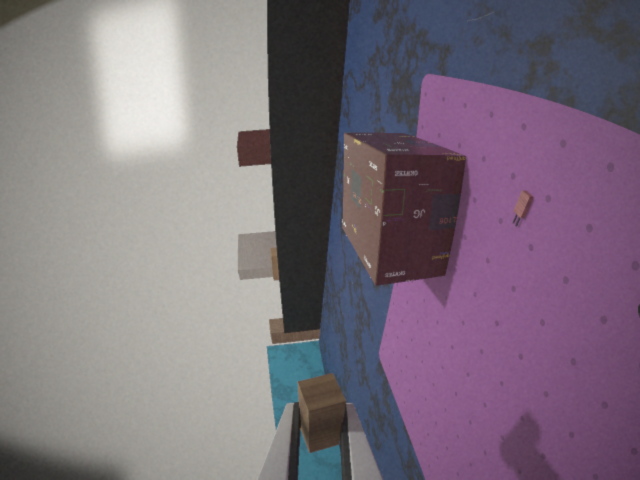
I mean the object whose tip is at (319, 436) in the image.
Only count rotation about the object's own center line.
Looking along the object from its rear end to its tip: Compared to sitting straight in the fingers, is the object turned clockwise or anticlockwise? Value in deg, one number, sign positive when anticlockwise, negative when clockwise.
19
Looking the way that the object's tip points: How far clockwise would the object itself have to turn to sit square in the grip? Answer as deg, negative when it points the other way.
19
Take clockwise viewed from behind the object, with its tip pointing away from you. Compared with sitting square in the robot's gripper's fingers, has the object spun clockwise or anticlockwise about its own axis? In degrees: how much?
Anticlockwise, 19°
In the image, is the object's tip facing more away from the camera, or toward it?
Away
